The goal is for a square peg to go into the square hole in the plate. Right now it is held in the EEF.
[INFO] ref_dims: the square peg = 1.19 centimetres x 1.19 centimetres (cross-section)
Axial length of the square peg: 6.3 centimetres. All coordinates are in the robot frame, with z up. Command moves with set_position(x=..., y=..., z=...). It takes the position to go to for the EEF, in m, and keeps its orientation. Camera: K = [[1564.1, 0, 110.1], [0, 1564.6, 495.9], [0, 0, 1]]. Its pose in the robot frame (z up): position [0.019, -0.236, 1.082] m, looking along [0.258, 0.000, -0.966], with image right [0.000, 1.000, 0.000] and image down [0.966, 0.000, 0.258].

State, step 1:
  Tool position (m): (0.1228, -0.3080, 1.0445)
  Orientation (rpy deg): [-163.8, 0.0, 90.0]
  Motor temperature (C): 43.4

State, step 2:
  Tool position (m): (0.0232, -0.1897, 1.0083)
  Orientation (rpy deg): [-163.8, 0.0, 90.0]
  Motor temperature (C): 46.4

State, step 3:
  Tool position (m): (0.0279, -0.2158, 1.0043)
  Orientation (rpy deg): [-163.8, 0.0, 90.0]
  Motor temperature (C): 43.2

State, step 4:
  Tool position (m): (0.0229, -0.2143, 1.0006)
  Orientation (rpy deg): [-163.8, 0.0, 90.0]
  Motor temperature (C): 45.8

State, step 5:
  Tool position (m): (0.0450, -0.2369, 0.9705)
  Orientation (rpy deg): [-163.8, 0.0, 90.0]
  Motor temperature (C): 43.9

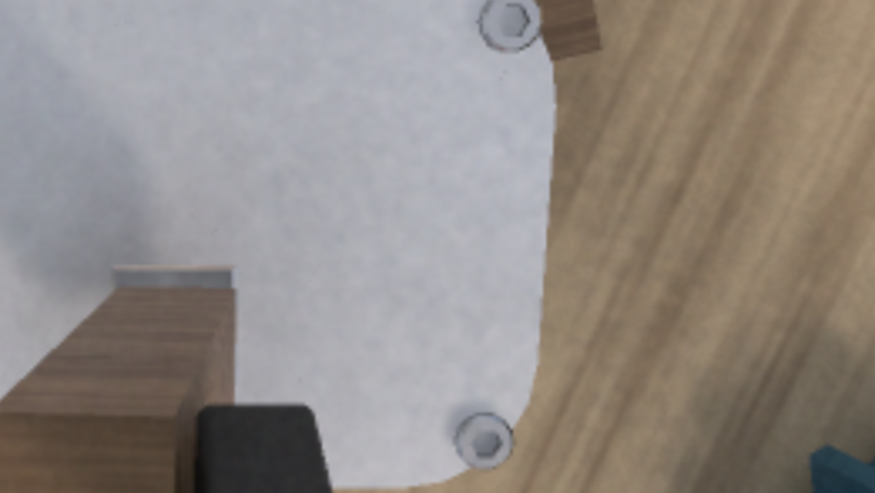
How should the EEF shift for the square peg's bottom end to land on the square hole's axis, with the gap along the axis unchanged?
set_position(x=0.0450, y=-0.2368, z=0.9705)
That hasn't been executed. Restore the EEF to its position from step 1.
set_position(x=0.1228, y=-0.3080, z=1.0445)
